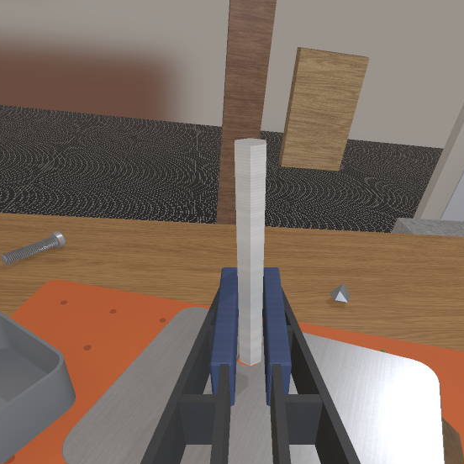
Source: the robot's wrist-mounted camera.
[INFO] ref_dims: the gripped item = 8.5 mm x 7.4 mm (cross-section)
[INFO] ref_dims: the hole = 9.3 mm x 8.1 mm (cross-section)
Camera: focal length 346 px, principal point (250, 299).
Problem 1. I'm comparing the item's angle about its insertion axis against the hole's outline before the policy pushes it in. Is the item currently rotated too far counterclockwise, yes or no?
Yes.

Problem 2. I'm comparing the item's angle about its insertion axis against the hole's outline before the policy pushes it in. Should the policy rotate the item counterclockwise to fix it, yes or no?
No.

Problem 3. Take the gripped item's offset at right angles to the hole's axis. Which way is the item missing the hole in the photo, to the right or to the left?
It's missing it to the right.

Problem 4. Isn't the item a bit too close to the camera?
Yes

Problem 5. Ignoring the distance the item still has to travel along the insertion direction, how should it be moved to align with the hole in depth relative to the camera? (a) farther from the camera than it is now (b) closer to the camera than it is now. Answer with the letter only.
a

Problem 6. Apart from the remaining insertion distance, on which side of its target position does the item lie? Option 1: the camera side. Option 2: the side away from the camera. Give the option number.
1
